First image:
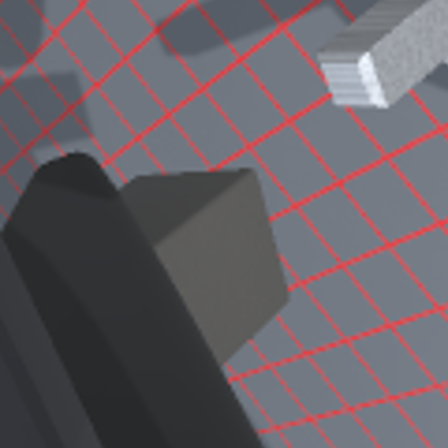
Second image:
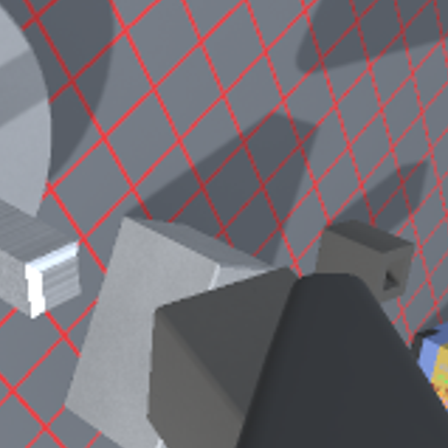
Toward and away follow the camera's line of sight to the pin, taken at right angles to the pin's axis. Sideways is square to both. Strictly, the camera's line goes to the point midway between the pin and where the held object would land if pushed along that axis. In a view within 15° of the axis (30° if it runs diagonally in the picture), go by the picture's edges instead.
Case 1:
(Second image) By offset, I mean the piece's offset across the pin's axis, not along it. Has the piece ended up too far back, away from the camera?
No
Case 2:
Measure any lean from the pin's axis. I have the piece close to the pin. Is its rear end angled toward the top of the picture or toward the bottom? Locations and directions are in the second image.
Bottom
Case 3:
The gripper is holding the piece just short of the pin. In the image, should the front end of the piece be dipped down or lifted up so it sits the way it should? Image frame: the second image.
down
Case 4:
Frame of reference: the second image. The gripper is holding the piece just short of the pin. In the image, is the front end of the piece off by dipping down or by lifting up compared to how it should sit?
up
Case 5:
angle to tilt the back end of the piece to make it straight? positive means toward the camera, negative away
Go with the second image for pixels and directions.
-3°
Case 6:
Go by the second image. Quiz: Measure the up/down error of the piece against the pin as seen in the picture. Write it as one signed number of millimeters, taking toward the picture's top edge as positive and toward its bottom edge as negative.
+3 mm
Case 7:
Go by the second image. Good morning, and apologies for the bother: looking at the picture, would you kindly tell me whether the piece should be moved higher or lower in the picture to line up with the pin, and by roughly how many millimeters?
Lower, by 3 mm
